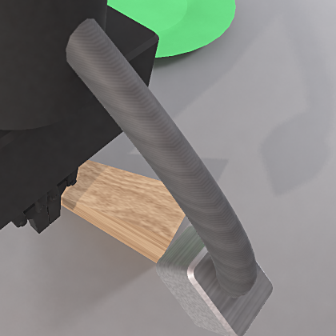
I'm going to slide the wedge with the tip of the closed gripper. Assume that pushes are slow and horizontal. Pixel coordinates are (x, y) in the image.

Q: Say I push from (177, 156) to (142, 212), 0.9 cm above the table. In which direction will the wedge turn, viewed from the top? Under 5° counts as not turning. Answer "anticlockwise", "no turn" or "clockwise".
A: clockwise

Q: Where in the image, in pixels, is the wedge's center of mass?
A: (125, 205)

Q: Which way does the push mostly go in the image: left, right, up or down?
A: down
